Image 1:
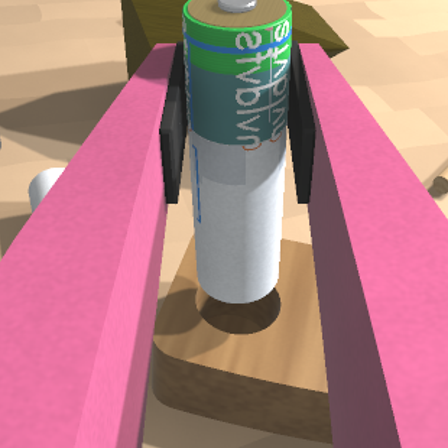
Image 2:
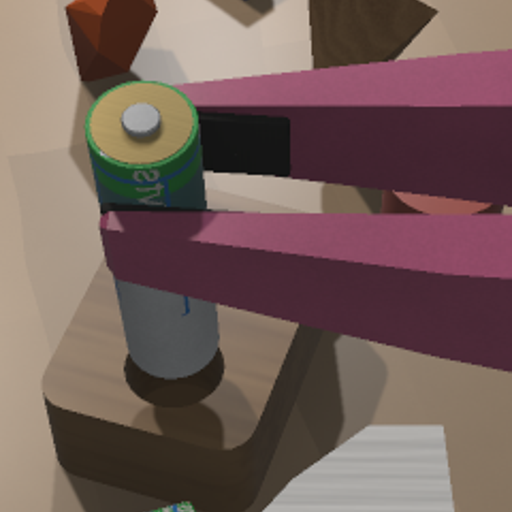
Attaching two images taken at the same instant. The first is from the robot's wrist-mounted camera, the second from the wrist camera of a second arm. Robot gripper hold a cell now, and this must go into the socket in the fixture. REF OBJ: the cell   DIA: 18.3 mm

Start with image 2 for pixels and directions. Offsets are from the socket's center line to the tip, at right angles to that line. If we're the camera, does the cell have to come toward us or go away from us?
away from us
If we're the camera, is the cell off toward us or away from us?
toward us
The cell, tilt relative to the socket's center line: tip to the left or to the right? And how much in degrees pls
right, 2°
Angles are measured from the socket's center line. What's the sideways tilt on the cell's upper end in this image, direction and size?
Left, 2°
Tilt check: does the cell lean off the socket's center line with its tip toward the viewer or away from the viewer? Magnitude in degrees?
away, 6°
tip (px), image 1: (237, 273)
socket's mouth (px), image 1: (238, 300)
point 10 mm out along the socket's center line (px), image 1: (243, 274)
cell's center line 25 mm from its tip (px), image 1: (237, 192)
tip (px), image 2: (173, 339)
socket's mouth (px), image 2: (174, 367)
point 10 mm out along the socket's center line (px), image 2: (171, 336)
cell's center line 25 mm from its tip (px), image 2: (162, 266)
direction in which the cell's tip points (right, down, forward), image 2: [0.00, 0.46, 0.89]
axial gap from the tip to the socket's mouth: 10.7 mm
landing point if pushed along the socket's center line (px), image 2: (176, 372)
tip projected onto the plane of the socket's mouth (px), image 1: (233, 302)
